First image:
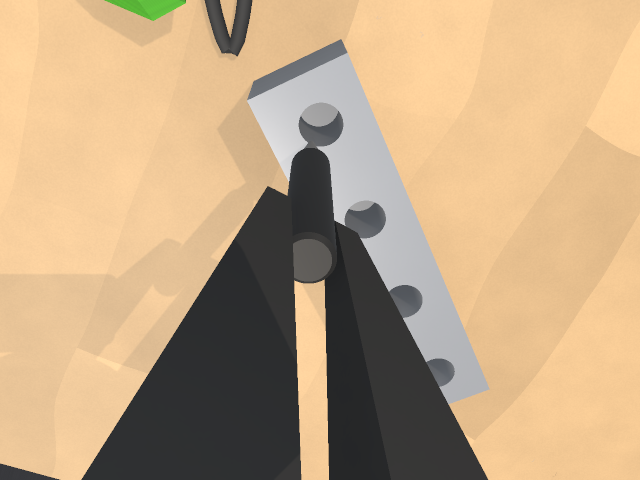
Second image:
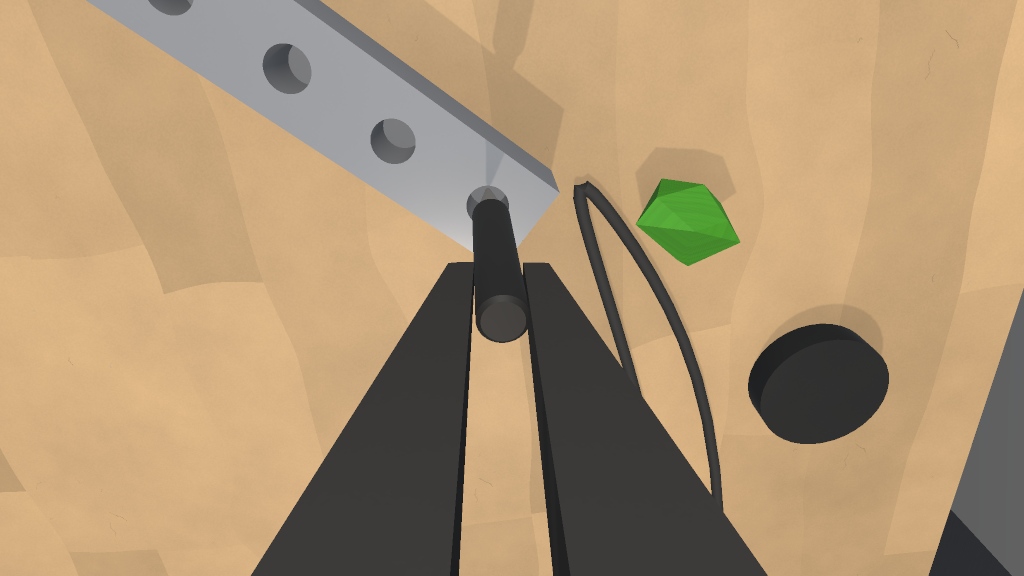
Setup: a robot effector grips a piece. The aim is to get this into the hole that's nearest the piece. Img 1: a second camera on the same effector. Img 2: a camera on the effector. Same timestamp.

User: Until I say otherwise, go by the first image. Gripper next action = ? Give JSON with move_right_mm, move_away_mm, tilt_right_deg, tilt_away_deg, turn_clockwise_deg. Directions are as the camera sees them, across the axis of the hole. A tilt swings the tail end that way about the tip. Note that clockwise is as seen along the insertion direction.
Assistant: {"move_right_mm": 3.8, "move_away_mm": -5.2, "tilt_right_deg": 1, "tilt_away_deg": 2, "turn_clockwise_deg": 0}
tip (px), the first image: [311, 143]
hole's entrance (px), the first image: [321, 124]
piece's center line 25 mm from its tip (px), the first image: [310, 165]
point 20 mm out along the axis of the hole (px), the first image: [323, 142]
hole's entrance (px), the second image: [487, 206]
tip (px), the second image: [488, 190]
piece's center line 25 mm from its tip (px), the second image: [490, 215]
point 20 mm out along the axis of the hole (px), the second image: [487, 225]
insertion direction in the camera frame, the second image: [-0.03, -0.44, 0.90]
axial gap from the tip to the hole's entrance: 2.7 mm
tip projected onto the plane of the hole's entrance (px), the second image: [488, 188]
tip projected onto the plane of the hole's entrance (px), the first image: [311, 141]
